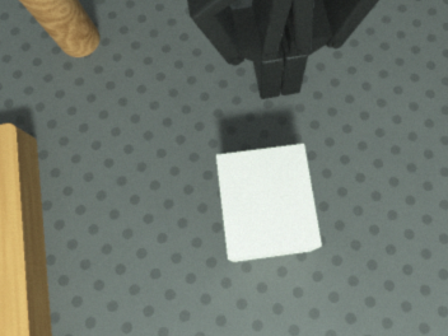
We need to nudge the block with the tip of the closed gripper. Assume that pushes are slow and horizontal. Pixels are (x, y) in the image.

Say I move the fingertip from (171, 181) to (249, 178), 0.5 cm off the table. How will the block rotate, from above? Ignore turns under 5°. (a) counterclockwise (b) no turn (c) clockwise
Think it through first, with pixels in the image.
In the image, it goes mostly right.
The center of mass is at (266, 206).
The push's line passes above the center of mass.
Pushing right, above the center of mass, turns it clockwise.
Answer: c
